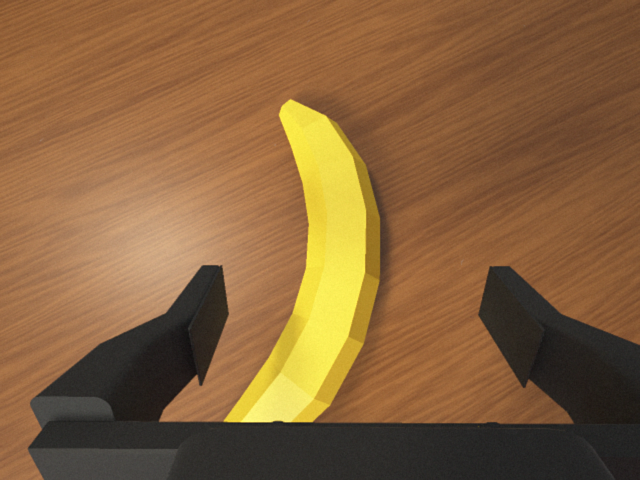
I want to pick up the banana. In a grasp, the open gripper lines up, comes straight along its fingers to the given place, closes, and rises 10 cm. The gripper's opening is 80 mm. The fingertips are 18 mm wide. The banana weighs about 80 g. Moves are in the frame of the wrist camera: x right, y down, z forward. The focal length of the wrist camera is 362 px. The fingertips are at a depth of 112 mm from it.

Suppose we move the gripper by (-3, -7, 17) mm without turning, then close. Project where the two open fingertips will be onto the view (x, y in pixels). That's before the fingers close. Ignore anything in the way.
(230, 264) and (453, 265)

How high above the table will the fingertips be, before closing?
36 mm

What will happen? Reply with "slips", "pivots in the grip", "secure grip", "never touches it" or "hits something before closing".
never touches it

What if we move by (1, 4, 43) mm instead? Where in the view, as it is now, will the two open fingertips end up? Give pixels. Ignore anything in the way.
(253, 285) and (440, 285)

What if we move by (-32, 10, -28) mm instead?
(59, 349) and (402, 351)
